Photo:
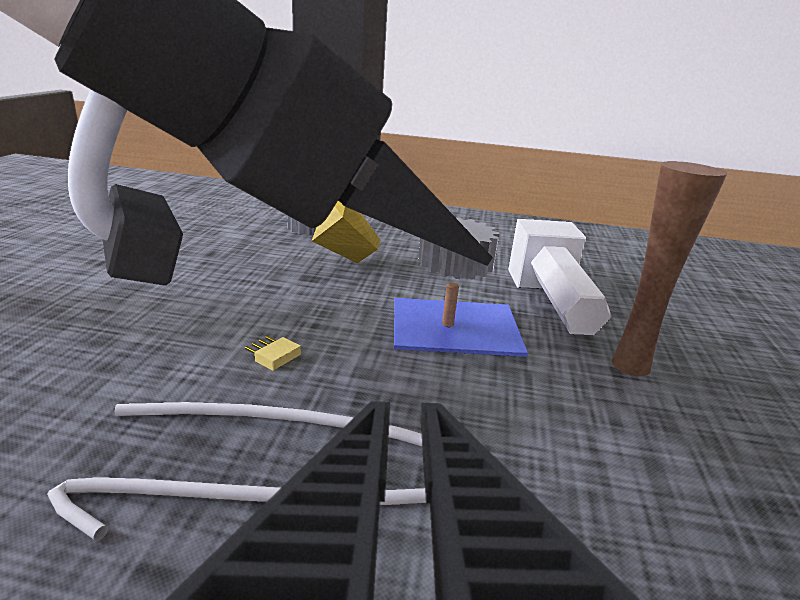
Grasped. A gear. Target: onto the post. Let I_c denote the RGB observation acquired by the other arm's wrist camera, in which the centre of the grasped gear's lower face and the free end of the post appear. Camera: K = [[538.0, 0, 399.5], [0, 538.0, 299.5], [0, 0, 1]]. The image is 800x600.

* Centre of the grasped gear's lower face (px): x=456, y=263
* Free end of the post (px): x=452, y=284
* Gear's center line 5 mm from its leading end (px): x=457, y=255
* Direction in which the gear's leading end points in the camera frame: [-0.07, 0.89, 0.45]
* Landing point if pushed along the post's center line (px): x=453, y=283
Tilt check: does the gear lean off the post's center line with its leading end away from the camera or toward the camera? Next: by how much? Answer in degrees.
0°
